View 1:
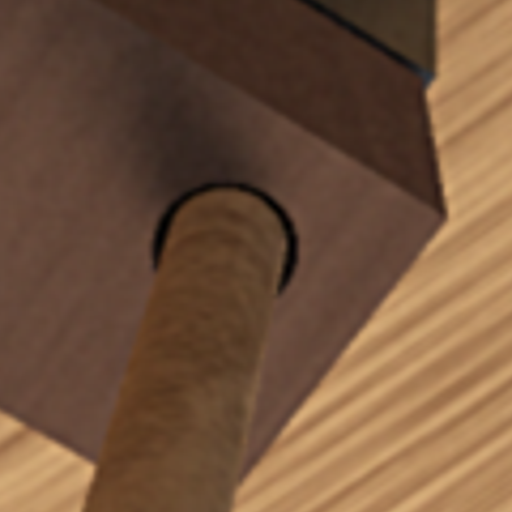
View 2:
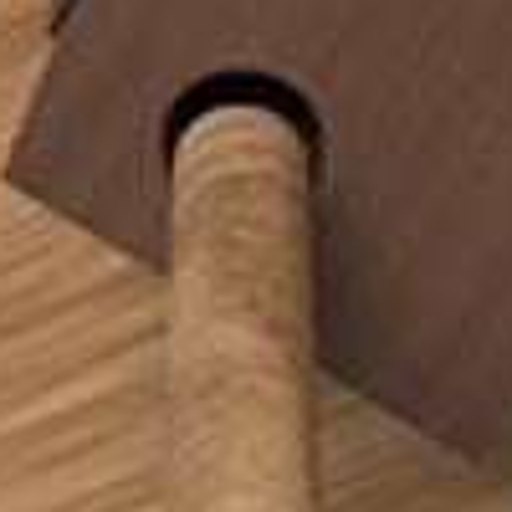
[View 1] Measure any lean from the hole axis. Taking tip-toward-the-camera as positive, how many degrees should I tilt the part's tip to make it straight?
3 degrees
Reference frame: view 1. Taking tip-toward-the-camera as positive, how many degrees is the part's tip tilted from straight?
-3 degrees
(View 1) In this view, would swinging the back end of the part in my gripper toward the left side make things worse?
Yes
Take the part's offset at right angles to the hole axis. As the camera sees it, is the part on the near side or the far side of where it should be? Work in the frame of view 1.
the near side
